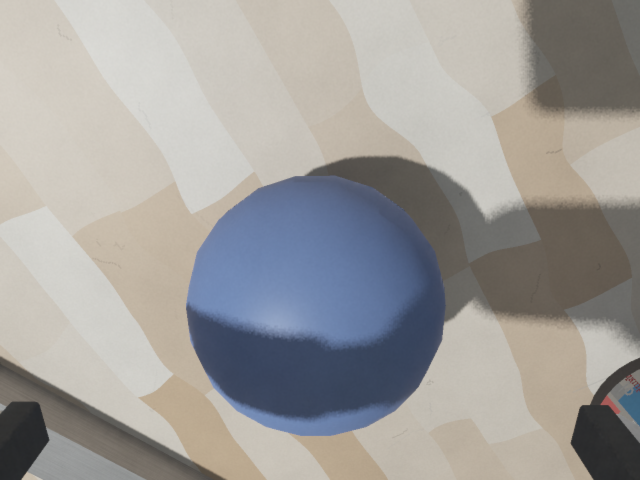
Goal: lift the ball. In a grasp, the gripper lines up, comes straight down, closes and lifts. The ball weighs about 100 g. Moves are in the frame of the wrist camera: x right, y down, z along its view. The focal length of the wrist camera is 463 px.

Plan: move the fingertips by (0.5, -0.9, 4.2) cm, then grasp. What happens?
It's held firmly, and lifts cleanly.
